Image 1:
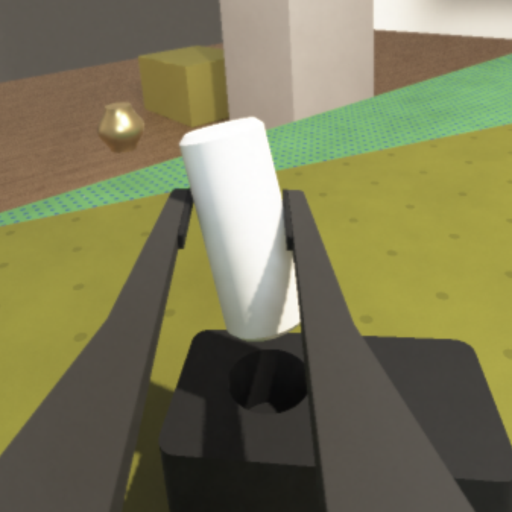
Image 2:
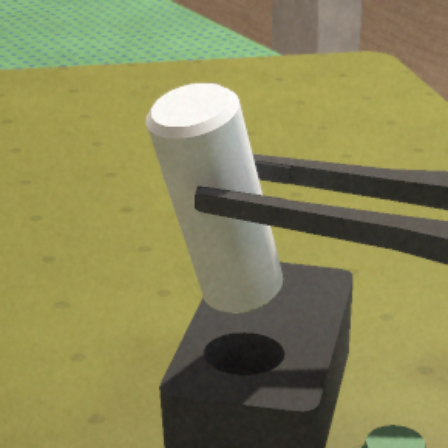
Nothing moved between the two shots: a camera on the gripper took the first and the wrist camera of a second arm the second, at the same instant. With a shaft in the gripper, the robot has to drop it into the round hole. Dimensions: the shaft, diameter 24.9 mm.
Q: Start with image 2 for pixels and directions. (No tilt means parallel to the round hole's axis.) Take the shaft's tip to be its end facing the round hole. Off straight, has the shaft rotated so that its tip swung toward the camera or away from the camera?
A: Away from the camera
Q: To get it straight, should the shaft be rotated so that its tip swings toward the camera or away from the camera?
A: Toward the camera
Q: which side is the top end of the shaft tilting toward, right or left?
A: left
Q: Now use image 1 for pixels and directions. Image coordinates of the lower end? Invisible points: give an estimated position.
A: (268, 321)
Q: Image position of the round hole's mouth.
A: (269, 379)
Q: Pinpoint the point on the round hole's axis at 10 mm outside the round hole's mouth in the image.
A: (267, 352)
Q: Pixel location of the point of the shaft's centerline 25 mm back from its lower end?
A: (248, 241)
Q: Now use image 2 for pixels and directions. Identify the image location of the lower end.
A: (244, 290)
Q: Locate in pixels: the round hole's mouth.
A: (244, 353)
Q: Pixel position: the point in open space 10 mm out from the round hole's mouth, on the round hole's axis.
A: (243, 325)
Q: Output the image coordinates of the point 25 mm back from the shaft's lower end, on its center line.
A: (223, 219)
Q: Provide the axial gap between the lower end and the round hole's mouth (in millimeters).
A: 21
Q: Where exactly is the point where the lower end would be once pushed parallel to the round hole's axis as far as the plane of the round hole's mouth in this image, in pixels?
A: (245, 351)
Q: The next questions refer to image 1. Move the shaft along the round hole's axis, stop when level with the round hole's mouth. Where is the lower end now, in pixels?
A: (272, 379)
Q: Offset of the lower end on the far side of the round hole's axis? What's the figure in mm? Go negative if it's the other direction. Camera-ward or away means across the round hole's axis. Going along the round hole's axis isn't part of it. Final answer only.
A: 0
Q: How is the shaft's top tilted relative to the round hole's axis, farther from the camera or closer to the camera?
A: farther
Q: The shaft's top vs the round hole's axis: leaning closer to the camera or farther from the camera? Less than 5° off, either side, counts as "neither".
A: farther
